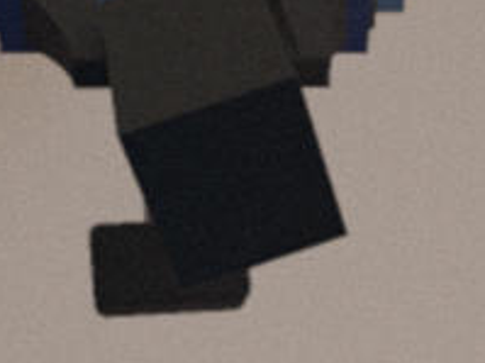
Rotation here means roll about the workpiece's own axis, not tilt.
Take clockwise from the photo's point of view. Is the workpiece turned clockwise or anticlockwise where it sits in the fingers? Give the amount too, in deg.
anticlockwise, 19°

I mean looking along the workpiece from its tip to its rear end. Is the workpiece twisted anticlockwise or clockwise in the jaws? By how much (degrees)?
anticlockwise, 19°

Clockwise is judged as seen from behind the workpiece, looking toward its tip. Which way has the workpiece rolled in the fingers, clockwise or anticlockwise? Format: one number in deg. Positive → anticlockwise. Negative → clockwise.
-19
